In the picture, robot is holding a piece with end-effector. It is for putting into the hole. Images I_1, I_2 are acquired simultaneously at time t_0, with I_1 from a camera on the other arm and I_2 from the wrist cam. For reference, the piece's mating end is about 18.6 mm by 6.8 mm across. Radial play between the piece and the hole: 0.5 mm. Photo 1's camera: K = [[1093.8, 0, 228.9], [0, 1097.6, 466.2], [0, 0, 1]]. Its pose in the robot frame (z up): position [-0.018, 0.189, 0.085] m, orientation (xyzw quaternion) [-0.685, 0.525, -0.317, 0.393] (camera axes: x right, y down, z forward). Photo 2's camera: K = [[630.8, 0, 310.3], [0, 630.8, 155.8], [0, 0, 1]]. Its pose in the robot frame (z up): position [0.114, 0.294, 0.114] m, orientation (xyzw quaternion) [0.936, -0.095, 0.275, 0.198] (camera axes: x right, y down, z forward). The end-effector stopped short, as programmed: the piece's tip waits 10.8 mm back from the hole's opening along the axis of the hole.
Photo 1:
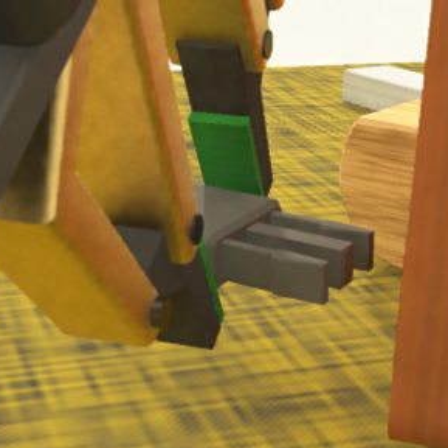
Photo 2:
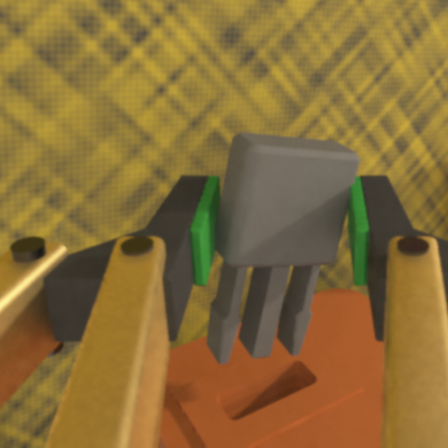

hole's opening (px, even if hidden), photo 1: [419, 270]
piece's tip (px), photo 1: [349, 267]
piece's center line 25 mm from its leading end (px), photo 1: [221, 238]
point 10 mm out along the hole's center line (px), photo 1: [358, 262]
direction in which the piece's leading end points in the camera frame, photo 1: [0.82, 0.29, -0.49]
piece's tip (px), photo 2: [253, 349]
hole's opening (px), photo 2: [267, 388]
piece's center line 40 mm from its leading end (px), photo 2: [297, 148]
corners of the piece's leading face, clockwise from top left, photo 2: [205, 343], [284, 335], [299, 355], [218, 364]
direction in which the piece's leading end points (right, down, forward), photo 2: [-0.22, 0.95, 0.23]
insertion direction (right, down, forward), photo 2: [0.00, 0.92, 0.38]
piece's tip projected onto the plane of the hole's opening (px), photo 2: [255, 393]
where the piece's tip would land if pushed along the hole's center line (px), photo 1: [416, 275]
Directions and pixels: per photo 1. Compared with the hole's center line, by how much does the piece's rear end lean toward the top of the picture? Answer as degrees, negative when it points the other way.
5
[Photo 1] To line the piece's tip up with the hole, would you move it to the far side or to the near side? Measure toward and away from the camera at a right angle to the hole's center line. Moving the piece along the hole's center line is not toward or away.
far side
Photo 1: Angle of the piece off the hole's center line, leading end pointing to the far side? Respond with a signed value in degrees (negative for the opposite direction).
-15
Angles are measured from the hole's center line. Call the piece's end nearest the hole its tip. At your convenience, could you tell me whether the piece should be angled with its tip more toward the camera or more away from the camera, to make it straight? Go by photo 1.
Away
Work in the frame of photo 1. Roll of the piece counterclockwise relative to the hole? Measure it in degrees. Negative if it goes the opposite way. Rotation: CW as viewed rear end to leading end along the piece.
-5
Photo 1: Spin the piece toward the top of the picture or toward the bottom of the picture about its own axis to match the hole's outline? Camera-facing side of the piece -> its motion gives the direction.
up
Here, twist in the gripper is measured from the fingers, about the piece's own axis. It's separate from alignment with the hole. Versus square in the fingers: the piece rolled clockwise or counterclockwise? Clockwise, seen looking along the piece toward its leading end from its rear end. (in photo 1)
counterclockwise
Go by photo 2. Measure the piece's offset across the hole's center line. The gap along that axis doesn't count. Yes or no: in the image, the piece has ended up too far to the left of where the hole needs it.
Yes
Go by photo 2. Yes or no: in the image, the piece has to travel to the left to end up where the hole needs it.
No
